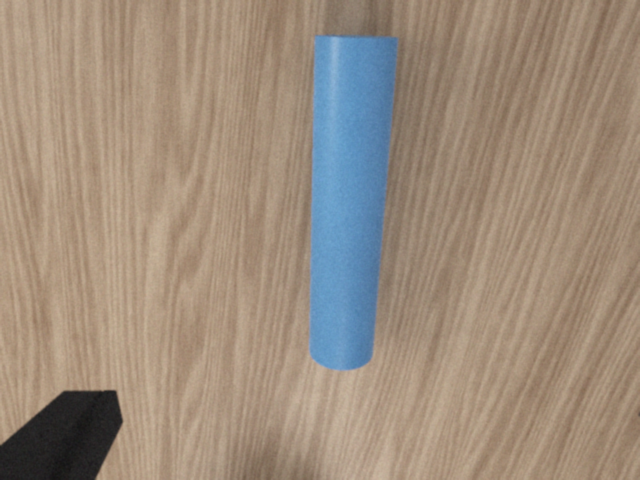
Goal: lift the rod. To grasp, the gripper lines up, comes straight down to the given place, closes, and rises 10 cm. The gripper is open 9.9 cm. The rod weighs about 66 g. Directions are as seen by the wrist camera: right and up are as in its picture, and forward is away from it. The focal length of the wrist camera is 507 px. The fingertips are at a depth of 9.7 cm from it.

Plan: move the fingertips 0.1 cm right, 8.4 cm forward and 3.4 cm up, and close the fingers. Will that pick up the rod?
No
